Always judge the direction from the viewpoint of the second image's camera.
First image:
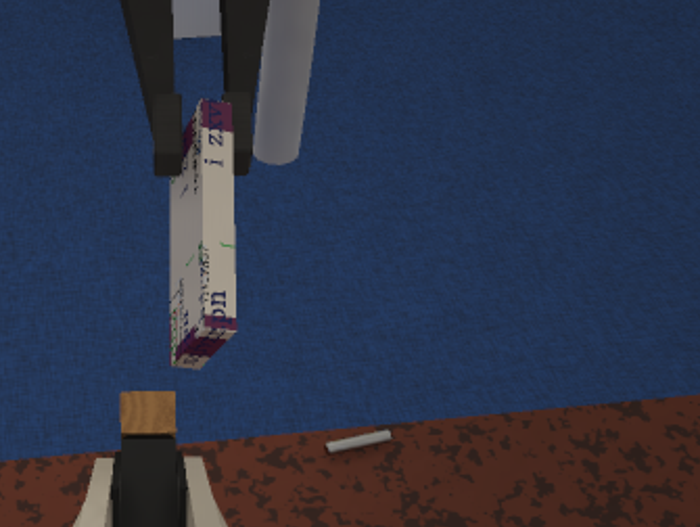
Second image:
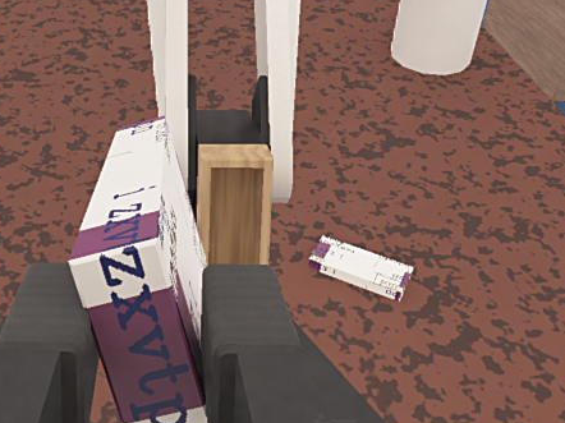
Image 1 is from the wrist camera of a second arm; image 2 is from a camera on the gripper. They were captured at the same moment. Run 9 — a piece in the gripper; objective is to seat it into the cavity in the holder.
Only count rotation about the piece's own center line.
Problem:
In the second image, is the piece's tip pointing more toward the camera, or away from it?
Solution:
Away
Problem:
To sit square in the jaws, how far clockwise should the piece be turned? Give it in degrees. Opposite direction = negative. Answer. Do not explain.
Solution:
16.0
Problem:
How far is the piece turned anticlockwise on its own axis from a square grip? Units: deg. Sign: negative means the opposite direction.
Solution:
16.0
